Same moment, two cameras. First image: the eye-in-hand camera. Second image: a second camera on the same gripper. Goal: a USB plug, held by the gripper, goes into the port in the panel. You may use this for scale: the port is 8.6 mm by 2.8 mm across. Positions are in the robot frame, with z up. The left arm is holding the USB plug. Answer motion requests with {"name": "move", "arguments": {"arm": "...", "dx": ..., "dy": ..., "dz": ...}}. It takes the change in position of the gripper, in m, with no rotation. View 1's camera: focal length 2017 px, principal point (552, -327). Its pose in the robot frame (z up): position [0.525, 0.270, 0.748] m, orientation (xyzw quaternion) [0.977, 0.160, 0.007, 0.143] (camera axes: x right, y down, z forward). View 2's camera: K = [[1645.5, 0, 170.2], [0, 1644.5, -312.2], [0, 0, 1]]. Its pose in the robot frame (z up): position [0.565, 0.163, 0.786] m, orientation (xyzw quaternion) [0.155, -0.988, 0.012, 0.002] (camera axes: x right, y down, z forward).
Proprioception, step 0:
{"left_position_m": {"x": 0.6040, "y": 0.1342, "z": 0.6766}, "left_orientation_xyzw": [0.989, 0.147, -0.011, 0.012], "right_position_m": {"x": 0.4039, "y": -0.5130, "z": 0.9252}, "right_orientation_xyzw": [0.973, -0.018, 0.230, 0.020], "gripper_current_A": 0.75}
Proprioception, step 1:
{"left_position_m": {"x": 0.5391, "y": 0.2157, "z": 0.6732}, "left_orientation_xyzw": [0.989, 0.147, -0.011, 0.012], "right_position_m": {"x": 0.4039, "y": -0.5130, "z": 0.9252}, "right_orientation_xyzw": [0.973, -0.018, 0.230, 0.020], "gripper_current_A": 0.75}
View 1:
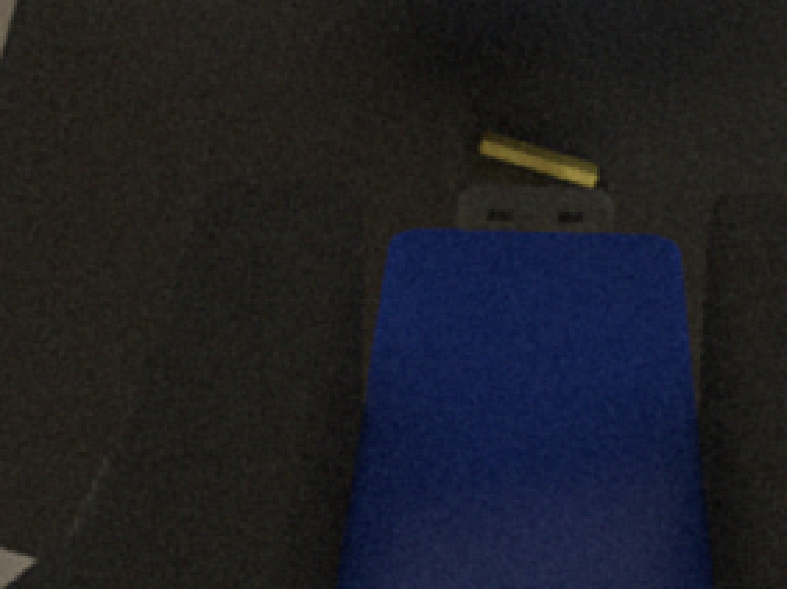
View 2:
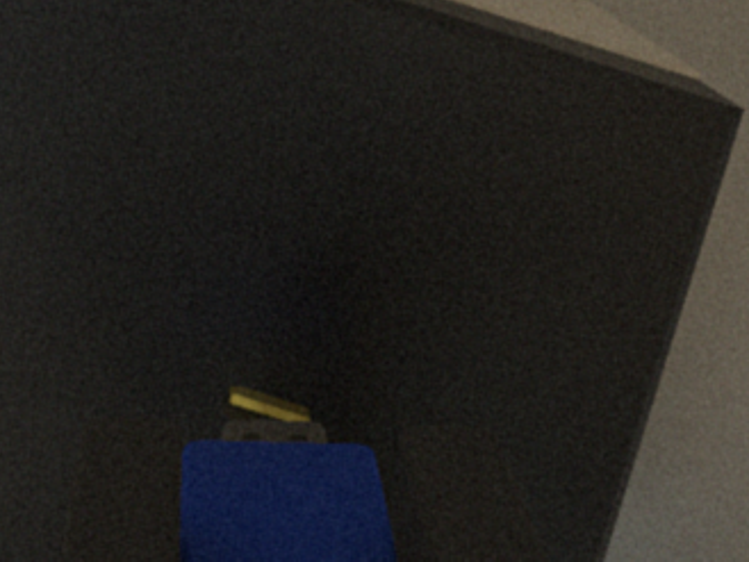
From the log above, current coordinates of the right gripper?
{"x": 0.4039, "y": -0.5130, "z": 0.9252}
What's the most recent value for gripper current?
0.75 A
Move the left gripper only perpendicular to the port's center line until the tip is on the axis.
{"name": "move", "arguments": {"arm": "left", "dx": 0.0000, "dy": -0.0001, "dz": 0.0000}}
